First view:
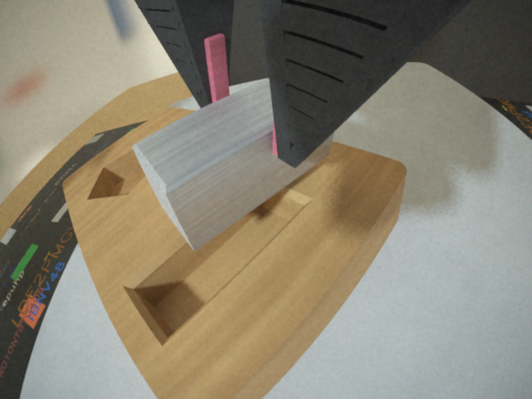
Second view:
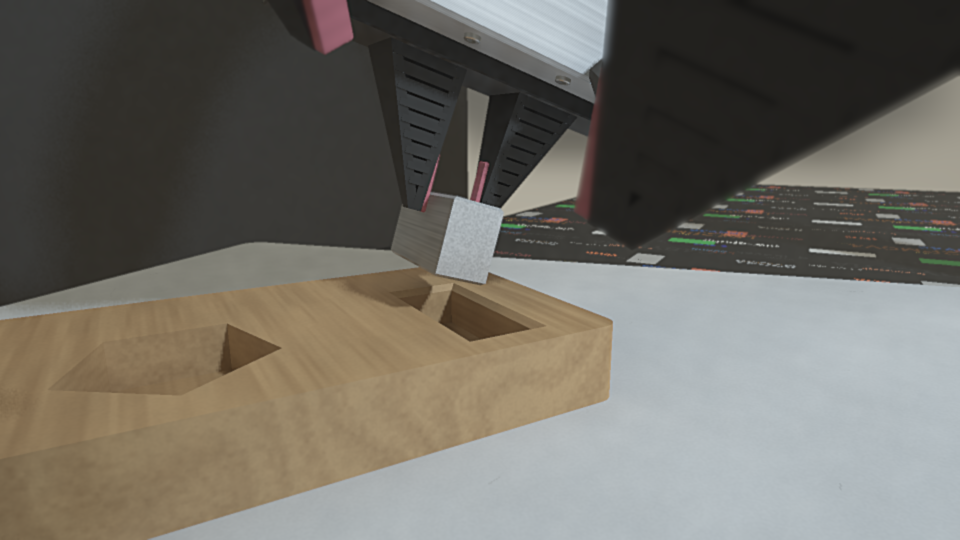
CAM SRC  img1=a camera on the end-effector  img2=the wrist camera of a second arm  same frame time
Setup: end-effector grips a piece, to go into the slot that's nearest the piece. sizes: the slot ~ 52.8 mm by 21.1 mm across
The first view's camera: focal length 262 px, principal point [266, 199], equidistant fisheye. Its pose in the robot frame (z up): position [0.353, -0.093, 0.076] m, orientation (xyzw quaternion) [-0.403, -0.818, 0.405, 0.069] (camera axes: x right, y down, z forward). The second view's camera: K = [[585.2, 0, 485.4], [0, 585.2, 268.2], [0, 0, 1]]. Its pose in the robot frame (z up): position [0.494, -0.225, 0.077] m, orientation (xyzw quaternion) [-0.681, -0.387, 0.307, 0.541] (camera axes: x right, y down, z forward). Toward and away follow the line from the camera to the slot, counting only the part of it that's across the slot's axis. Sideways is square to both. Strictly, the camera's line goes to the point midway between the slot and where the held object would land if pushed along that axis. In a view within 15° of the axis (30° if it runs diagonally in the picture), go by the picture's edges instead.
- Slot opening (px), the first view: [215, 244]
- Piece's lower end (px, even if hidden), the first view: [250, 180]
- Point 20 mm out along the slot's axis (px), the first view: [185, 191]
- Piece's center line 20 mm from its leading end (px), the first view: [247, 124]
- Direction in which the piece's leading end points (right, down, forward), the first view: [-0.01, 0.59, 0.81]
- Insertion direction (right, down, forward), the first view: [0.21, 0.72, 0.66]
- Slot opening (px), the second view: [460, 307]
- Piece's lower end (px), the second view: [433, 267]
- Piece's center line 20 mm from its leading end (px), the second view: [447, 209]
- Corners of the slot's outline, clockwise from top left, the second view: [396, 292], [451, 284], [537, 325], [472, 338]
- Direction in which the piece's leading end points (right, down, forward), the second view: [-0.25, 0.97, 0.07]
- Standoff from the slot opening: 9 mm
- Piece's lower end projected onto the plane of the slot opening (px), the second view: [433, 294]
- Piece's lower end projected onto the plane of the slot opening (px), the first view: [258, 204]
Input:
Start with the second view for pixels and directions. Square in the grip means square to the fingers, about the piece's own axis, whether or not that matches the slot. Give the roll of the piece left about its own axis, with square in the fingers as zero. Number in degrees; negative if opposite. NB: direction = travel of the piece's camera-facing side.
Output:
7
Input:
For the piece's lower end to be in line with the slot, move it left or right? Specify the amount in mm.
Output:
Right, 9 mm
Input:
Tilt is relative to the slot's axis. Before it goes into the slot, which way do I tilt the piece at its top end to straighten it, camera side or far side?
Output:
Camera side
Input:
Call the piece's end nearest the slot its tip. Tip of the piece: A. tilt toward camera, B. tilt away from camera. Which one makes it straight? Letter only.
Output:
B
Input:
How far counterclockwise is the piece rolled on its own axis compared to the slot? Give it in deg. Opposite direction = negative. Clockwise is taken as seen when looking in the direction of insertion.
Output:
-7
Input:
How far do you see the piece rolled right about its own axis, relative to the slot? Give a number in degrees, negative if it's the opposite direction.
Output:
-7
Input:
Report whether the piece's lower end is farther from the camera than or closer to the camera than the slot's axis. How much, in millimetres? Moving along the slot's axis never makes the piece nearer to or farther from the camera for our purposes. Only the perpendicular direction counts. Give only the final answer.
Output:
Farther, 16 mm
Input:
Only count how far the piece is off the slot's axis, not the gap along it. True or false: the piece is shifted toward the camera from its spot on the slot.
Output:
False
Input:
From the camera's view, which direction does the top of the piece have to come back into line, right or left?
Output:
Left
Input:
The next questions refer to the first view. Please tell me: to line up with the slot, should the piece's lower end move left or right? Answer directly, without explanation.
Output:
Left
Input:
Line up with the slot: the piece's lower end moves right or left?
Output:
Left
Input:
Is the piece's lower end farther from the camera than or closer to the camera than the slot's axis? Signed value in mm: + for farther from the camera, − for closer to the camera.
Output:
8
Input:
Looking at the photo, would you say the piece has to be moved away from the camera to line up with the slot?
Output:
No
